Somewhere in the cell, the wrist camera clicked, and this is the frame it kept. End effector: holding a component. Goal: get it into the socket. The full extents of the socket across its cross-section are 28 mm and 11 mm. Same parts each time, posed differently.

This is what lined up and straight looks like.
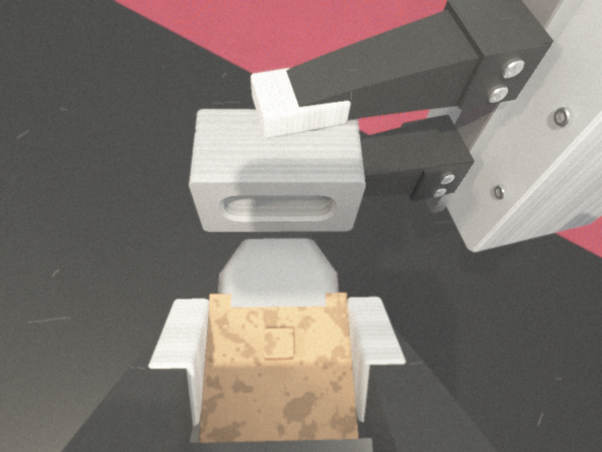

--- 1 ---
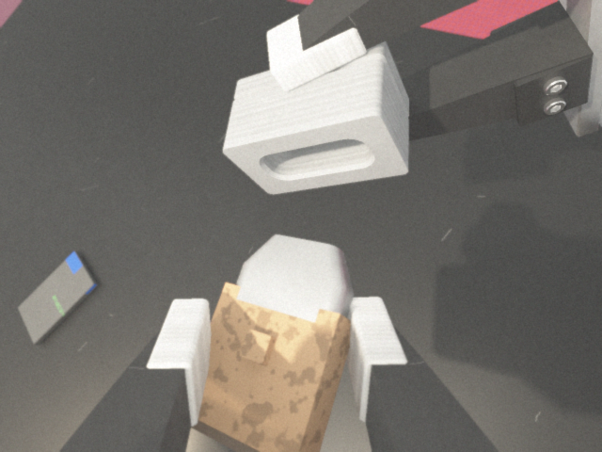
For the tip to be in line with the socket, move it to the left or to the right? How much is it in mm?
Left, 0.6 mm
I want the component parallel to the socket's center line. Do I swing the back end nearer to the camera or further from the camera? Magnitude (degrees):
Nearer, 7°
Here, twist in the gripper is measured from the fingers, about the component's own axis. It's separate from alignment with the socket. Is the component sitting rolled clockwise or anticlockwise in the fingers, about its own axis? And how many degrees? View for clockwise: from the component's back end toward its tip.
Anticlockwise, 29°
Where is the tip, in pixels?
(308, 244)
